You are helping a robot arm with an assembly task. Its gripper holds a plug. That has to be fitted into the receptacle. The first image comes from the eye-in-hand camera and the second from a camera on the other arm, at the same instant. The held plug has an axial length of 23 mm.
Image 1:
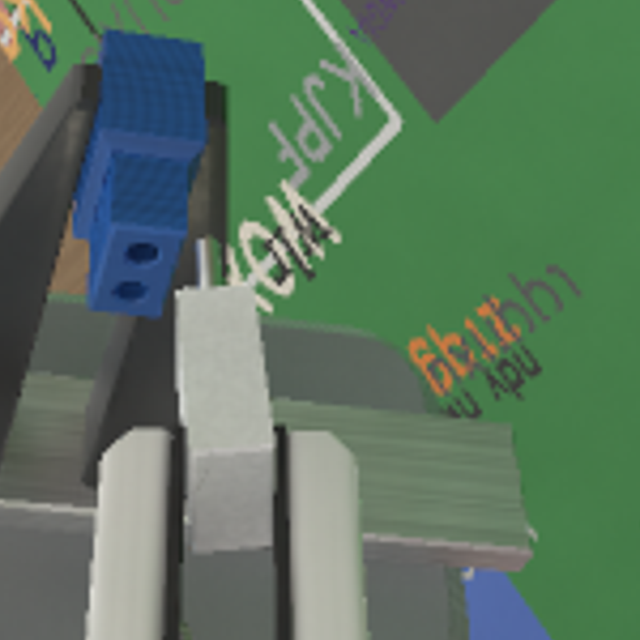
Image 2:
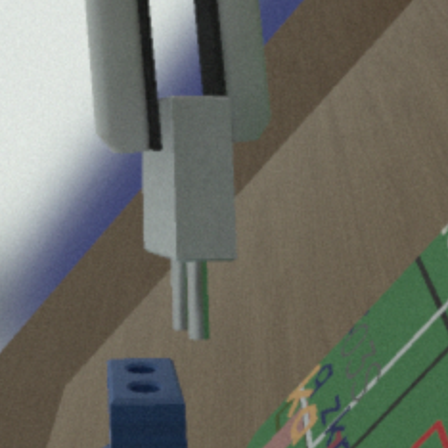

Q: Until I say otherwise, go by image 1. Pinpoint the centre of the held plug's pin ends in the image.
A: [207, 268]
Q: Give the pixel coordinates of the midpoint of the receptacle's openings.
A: [136, 274]
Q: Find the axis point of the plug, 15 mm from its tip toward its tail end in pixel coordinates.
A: [222, 412]
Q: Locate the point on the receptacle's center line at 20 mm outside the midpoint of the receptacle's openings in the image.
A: [133, 485]
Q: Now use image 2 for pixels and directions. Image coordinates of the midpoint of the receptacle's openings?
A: [143, 376]
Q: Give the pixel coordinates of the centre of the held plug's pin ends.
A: [190, 333]
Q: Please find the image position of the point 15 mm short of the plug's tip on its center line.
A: [185, 177]
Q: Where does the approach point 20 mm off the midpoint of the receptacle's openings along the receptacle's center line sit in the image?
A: [133, 159]
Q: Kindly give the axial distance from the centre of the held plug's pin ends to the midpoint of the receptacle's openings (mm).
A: 2.4
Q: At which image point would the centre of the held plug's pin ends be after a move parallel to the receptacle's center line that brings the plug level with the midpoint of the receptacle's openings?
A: [192, 359]
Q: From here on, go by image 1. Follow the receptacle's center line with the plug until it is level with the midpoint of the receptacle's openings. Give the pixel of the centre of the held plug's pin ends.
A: [206, 245]
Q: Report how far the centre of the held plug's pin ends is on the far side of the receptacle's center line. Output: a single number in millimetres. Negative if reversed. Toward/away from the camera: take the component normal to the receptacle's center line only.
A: -3.7
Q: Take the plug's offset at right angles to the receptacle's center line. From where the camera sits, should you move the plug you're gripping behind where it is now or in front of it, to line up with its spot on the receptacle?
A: Behind
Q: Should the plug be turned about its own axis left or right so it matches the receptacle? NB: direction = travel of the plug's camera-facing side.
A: right
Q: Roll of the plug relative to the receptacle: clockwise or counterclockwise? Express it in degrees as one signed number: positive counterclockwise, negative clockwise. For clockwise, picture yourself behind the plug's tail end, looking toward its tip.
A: 13
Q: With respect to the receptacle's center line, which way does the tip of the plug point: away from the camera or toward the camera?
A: away
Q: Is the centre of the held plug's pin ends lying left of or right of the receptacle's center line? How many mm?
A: 6.1 mm right
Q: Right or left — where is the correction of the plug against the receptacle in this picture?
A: Left
